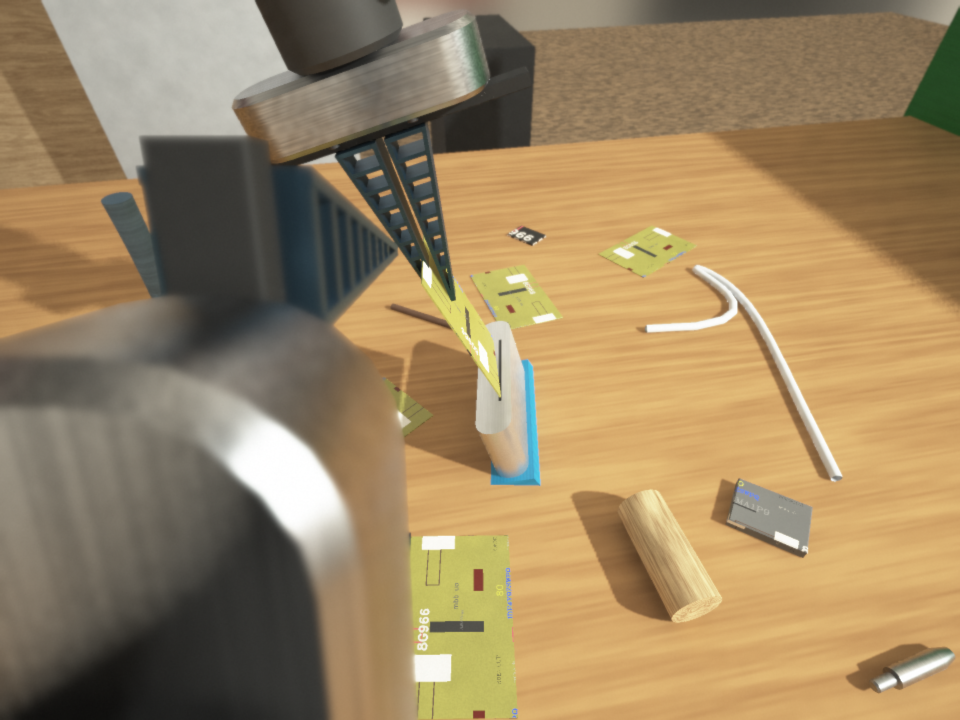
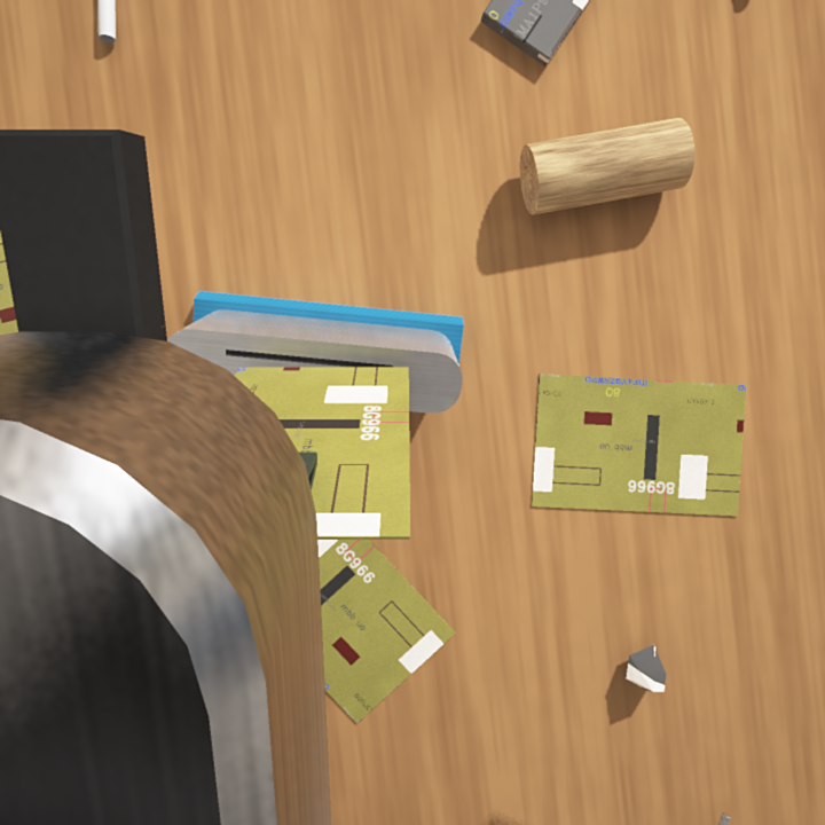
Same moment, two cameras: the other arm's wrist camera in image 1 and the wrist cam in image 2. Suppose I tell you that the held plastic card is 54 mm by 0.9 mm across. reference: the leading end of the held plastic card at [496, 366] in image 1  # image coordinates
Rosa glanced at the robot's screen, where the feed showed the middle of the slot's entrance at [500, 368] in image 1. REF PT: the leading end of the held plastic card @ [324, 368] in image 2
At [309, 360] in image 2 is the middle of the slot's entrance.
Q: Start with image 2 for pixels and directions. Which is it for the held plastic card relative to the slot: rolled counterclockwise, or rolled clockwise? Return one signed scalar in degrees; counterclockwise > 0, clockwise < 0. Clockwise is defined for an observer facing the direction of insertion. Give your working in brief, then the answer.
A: Across its tip, its midline runs from [243, 368] to [404, 368]
Matched to the slot, that would run from [243, 361] to [403, 375]
So it's rolled about 6° counterclockwise
=> 6
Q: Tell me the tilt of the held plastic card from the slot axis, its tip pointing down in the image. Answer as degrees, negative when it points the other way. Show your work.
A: Tip at [324, 368]
50 mm back along its center line: [302, 448]
If it were straight, that would be at [301, 415]
The difference has a component of 33.8 px down in the image
At about 3.79 px/mm, that's 33.8 / 3.79 = 8.9 mm
Its rear end leans asin(8.9 / 50) = 10° that way, so its tip points up in the image
=> -10
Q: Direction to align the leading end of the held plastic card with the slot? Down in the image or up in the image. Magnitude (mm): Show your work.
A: Tip at [324, 368], slot at [309, 360]
Gap along the axis ≈ 7.6 mm
Pushed straight in, it lands at [326, 363]
Its miss has a component of 2.6 px down in the image
Scale that way ≈ 2.96 px/mm
Offset = 2.6 / 2.96 = 0.9 mm
=> up, 0.9 mm
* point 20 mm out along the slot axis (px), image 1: [491, 344]
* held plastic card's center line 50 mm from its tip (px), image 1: [456, 306]
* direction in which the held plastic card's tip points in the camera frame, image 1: [0.45, 0.66, 0.60]
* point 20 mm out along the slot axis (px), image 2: [300, 375]
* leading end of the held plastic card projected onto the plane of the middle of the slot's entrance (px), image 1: [499, 374]
